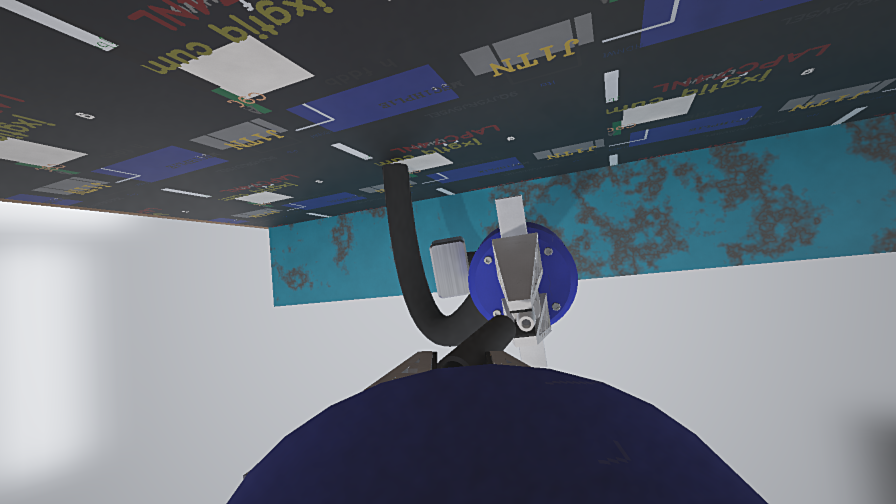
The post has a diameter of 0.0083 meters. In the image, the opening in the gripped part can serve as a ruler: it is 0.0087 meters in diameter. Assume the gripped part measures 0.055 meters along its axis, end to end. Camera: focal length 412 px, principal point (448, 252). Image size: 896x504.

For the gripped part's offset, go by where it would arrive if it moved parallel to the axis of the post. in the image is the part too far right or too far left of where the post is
too far left
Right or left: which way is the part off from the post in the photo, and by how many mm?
Left, 9.6 mm
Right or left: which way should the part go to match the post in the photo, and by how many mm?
Right, 9.6 mm
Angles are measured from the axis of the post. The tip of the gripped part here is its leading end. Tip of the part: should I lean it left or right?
Left.
